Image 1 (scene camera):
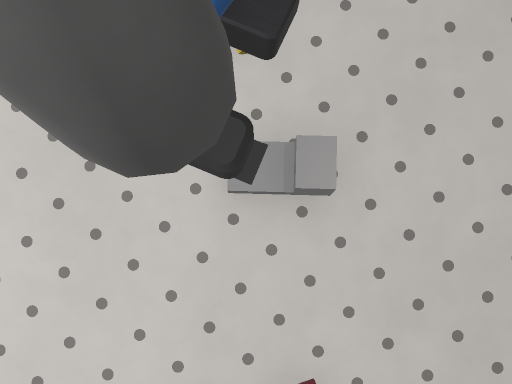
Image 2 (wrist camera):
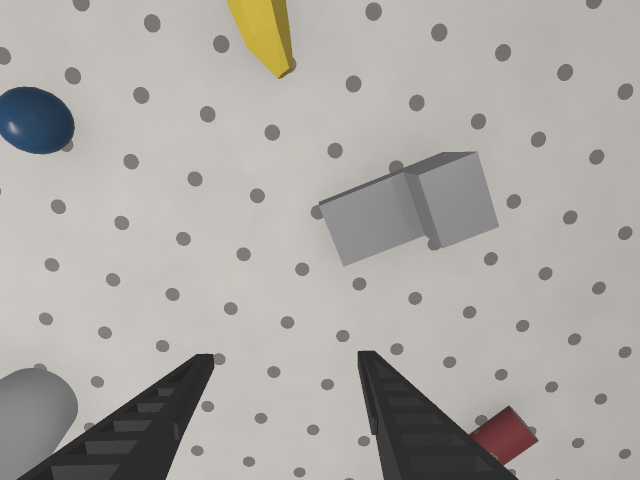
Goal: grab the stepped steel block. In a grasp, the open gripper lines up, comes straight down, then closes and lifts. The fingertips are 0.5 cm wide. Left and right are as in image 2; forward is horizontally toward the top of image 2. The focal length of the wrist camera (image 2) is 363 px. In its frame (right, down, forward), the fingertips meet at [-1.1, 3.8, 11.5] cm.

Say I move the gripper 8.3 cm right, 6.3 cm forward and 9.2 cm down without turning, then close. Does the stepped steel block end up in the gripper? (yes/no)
no

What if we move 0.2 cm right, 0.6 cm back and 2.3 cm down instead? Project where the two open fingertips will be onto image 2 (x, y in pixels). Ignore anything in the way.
[235, 340] and [354, 338]

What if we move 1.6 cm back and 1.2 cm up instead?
[206, 432] and [360, 429]
